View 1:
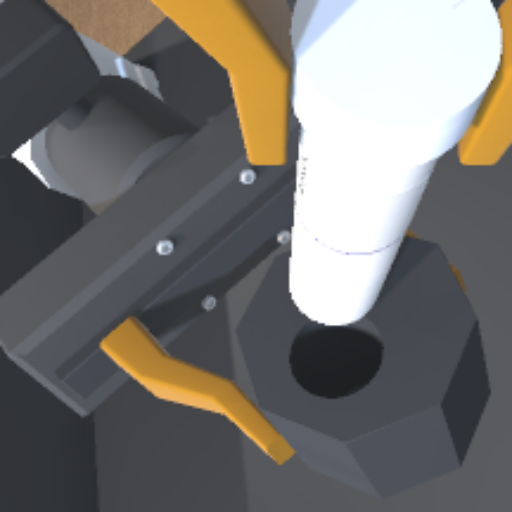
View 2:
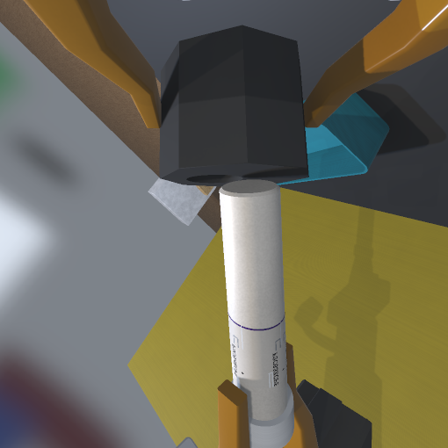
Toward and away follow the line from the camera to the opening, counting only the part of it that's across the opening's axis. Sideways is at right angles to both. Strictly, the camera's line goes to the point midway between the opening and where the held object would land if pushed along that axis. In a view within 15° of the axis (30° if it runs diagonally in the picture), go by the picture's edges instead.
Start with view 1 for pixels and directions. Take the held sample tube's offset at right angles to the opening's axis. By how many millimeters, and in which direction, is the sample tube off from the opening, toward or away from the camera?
15.1 mm away from the camera

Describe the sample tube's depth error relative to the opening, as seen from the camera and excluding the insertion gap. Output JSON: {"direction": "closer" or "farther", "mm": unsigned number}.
{"direction": "farther", "mm": 15.1}

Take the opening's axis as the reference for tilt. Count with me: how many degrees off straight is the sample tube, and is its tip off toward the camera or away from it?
18.4 degrees, away from the camera.

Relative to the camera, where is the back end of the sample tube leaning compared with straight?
Toward the camera

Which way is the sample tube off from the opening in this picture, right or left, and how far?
Right, 7.2 mm

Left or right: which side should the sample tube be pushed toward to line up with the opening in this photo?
left

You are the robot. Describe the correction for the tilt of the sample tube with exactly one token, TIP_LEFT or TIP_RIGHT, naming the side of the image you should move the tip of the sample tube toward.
TIP_RIGHT

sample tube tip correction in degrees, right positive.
10.9
